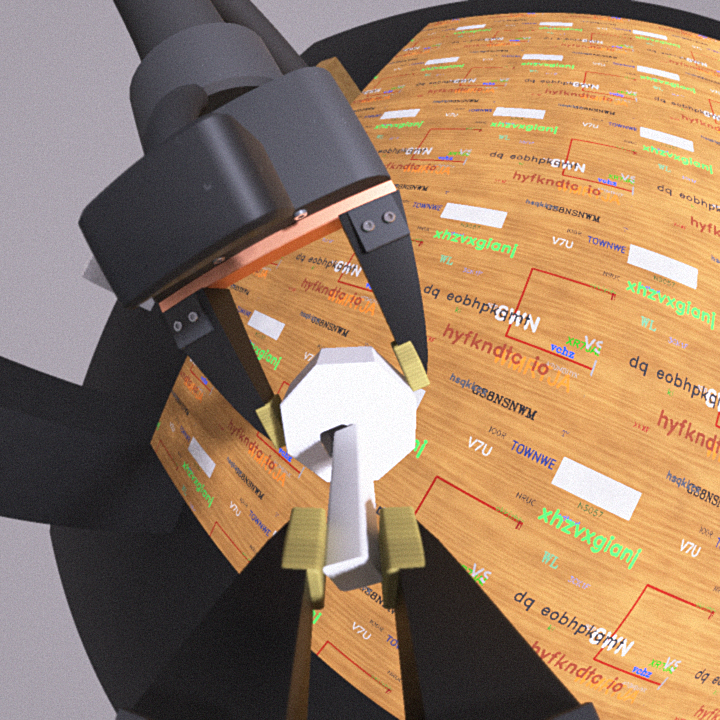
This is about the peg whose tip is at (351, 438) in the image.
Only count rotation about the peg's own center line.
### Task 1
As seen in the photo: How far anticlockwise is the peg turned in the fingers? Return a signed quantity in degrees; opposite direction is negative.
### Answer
24.0

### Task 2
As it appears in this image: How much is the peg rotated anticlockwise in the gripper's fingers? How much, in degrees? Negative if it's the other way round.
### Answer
24.0
